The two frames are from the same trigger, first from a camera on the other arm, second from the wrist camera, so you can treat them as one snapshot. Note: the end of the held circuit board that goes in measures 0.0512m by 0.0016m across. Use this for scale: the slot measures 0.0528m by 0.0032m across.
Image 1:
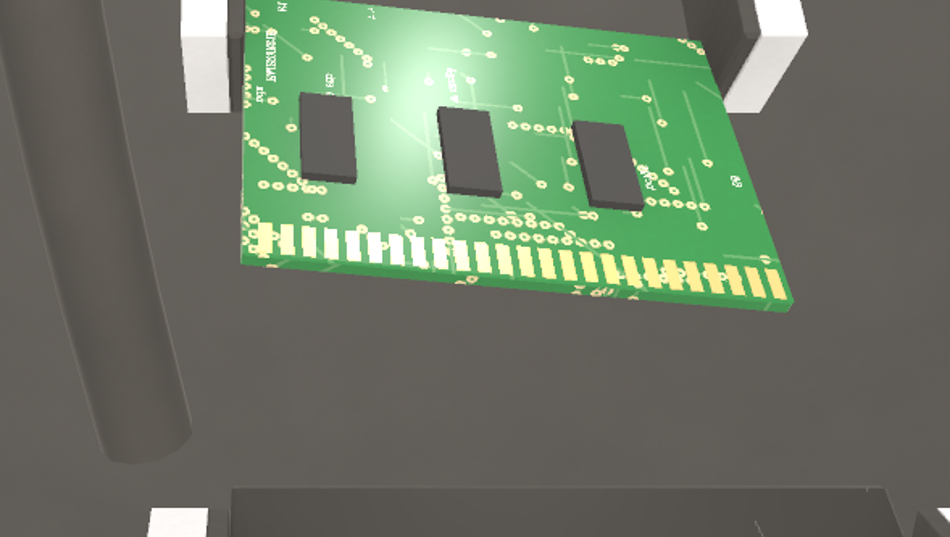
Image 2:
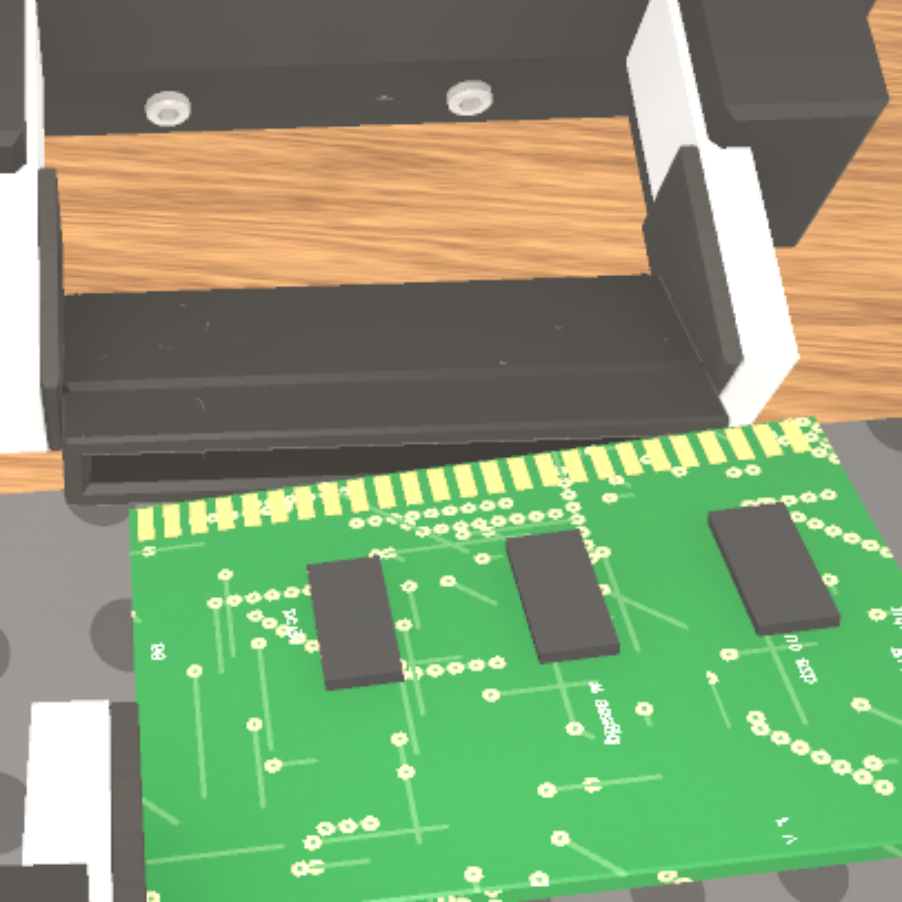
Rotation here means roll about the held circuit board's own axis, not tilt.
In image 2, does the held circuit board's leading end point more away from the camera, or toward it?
Away
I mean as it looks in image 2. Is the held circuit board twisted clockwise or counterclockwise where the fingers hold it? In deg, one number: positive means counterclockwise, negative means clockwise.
+8
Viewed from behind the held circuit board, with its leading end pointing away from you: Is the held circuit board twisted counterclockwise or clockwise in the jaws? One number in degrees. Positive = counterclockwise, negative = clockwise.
+8
